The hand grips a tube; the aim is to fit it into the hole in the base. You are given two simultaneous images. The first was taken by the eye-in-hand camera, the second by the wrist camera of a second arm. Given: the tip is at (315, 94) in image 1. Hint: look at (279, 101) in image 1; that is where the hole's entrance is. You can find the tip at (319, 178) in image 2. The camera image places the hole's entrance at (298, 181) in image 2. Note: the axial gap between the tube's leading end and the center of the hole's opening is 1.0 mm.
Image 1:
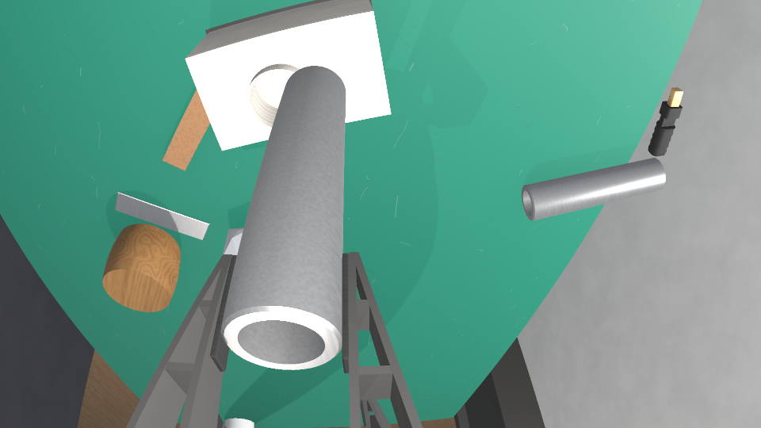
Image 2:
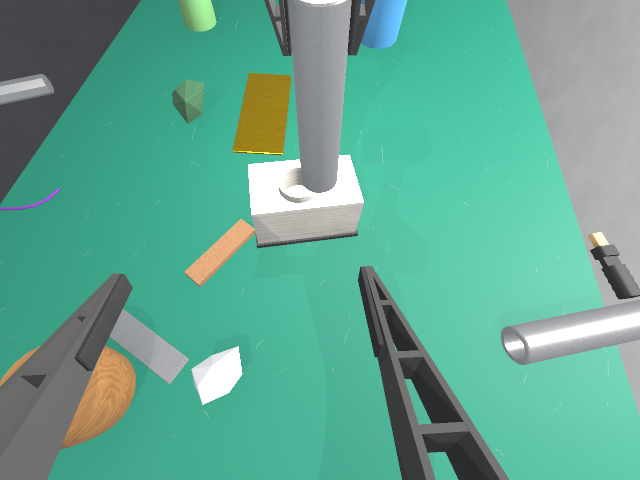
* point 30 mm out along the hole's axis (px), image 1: (272, 129)
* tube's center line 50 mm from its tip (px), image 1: (305, 149)
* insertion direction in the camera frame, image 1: [-0.10, -0.65, 0.76]
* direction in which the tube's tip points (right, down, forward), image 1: [-0.06, -0.67, 0.74]
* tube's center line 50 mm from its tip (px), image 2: (319, 133)
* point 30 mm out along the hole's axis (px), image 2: (297, 155)
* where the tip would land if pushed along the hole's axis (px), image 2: (319, 179)
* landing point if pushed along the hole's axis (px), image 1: (315, 93)
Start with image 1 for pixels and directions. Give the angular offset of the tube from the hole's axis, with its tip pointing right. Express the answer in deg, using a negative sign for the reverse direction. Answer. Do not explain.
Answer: 2
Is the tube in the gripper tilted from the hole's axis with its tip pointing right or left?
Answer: right
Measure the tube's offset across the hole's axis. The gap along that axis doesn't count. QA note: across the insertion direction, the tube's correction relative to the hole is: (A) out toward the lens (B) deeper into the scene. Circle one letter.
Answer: B
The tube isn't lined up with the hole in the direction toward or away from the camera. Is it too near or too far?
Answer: Too near
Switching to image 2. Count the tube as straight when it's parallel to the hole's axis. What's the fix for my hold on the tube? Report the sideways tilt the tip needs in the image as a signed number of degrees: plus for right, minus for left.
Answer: -3°
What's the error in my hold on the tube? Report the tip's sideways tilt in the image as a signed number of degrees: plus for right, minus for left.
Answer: 3°
